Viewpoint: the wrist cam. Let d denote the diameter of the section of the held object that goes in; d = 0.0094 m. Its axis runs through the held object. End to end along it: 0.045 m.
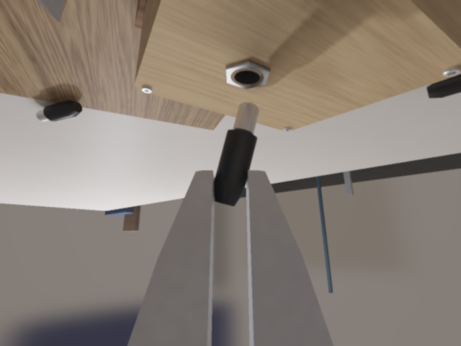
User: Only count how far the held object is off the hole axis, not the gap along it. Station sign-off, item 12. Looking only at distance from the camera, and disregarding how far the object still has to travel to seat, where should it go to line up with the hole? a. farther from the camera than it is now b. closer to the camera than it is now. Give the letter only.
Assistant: b
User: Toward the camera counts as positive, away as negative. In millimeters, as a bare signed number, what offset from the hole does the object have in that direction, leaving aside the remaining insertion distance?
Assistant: -14.1
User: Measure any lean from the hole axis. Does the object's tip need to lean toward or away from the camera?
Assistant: It needs to lean away from the camera.
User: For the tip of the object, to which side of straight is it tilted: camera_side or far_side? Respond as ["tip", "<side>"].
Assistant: ["tip", "camera_side"]
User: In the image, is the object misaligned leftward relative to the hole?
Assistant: No
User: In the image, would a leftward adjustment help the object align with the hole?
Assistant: Yes
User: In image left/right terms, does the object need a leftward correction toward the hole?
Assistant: Yes
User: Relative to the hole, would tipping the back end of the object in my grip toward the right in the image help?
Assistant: Yes
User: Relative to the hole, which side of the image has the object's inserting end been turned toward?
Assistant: Right
